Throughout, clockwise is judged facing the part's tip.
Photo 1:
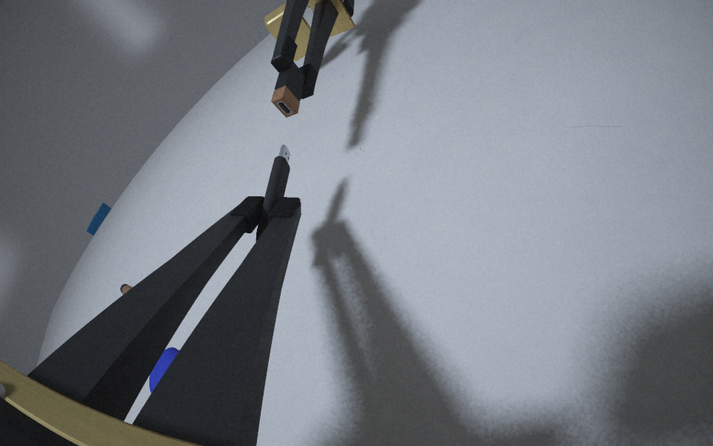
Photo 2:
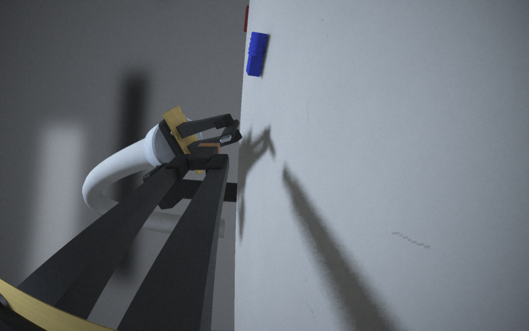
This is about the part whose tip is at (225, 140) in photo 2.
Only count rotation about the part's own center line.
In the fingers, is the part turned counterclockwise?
No
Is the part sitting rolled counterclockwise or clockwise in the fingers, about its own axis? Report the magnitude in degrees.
Clockwise, 7°
